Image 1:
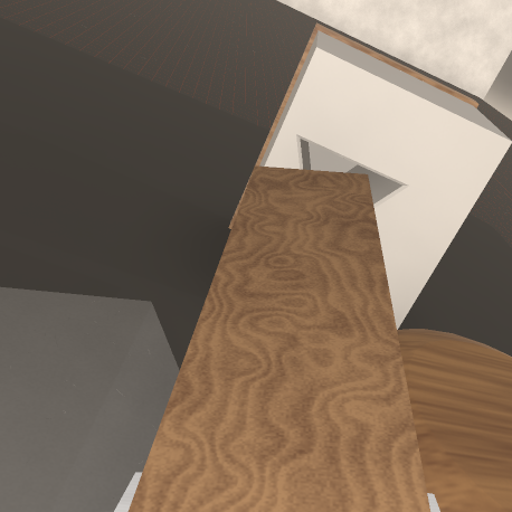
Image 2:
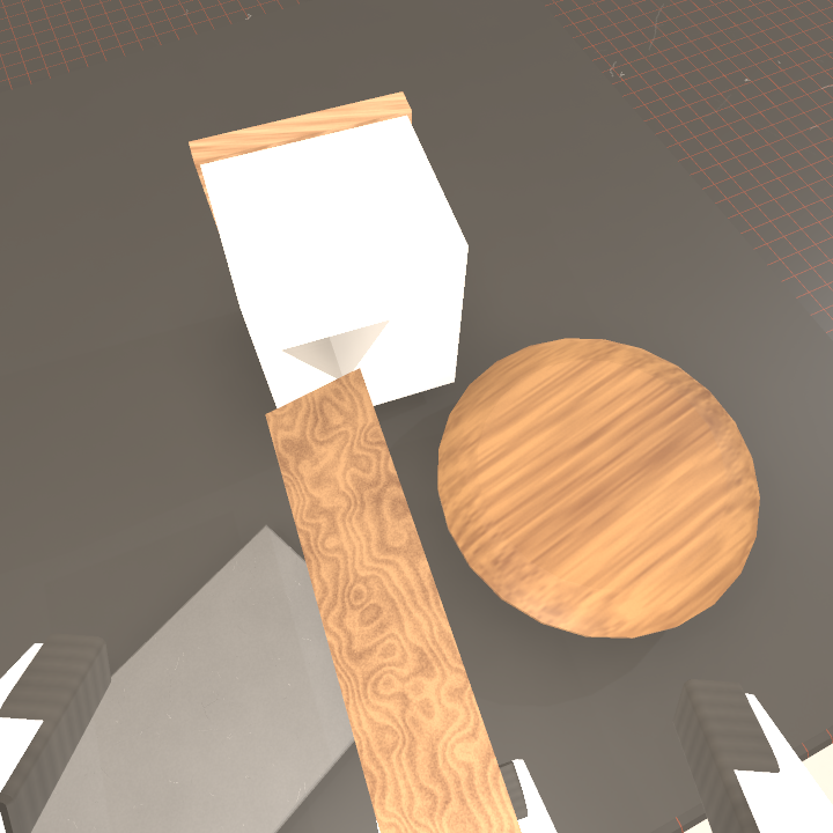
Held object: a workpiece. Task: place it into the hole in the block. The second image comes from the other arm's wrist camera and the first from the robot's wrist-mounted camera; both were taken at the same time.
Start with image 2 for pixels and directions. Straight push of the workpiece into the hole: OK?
No. Roll the workpiece 21 degrees clockwise, as seen from its rear end. Move the workpiece 9.3 mm right and 1.5 mm closer to the camera. Then push it straight in.
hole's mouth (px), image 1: (337, 191)
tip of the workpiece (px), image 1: (308, 200)
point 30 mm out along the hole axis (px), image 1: (339, 225)
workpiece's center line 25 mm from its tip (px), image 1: (306, 232)
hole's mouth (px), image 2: (340, 353)
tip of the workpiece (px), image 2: (325, 401)
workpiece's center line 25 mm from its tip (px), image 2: (347, 470)
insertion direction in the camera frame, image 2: [-0.32, -0.85, 0.42]
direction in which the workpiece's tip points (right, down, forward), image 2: [-0.32, -0.85, 0.42]
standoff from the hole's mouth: 14.6 mm
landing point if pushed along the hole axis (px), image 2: (313, 364)
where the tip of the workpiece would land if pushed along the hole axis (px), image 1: (309, 186)
